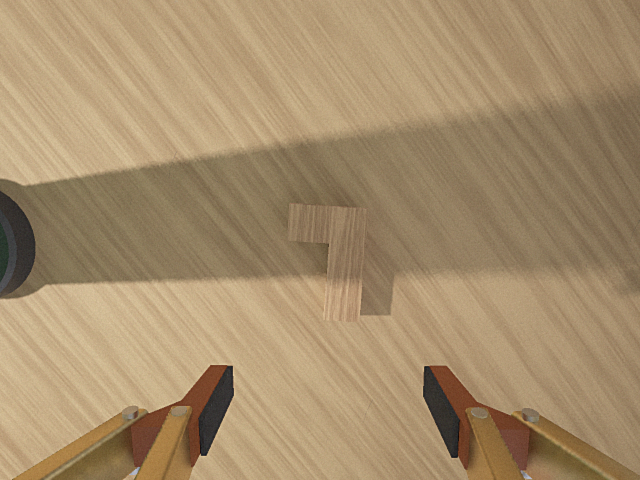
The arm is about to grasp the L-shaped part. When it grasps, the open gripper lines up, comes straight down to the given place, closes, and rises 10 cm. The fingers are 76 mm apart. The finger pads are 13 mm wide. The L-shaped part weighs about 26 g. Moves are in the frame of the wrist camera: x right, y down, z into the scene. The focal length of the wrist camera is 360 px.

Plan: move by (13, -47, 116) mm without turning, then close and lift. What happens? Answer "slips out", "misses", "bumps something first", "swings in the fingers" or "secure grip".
secure grip

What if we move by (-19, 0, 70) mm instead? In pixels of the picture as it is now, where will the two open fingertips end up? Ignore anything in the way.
(229, 334) and (356, 334)

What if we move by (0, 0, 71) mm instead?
(262, 334) and (389, 334)

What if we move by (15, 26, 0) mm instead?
(271, 444) and (461, 445)

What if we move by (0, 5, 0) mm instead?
(233, 392) and (423, 393)
